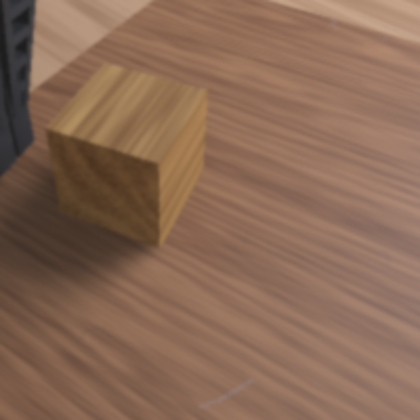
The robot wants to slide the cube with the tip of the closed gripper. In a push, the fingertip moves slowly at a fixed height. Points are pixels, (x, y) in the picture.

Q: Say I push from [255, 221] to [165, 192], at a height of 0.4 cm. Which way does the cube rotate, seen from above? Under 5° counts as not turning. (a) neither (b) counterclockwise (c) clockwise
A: a
